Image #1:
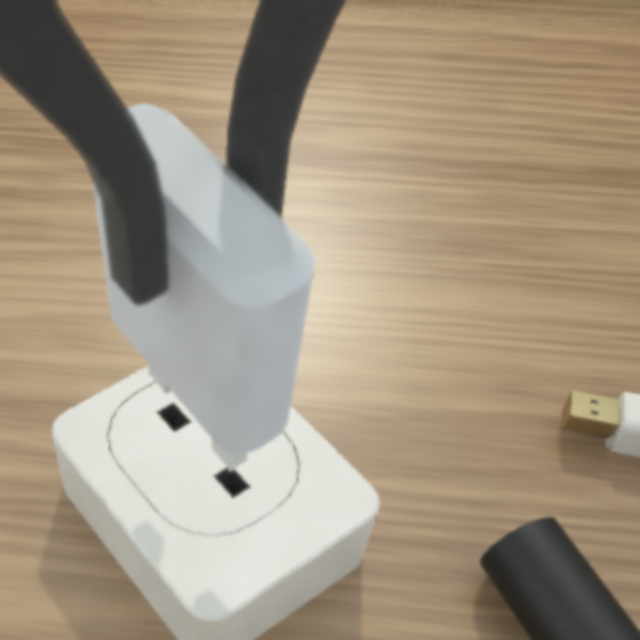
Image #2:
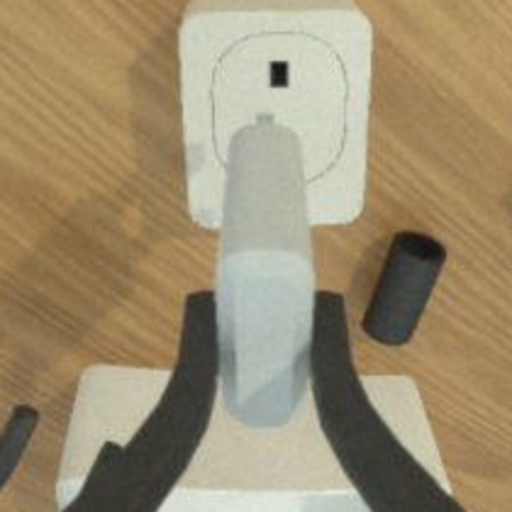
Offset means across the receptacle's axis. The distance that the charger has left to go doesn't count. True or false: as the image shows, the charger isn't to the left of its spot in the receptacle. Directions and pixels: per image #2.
False
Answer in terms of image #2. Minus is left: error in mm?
-5.7 mm
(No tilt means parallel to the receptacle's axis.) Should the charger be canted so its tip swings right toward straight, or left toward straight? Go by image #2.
Left
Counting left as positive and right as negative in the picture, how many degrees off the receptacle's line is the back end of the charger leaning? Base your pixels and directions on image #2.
4°
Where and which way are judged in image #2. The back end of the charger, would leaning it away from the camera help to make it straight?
No
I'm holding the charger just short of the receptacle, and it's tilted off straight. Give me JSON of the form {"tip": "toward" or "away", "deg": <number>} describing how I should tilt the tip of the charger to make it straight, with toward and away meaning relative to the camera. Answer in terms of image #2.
{"tip": "away", "deg": 4}
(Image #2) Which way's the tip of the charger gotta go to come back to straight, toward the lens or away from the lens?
Away
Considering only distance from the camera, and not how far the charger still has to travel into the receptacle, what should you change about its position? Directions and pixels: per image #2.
Move it closer to the camera
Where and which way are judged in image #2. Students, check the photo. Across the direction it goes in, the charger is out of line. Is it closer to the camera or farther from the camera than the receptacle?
Farther
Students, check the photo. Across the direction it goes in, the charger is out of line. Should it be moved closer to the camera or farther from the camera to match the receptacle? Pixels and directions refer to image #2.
Closer
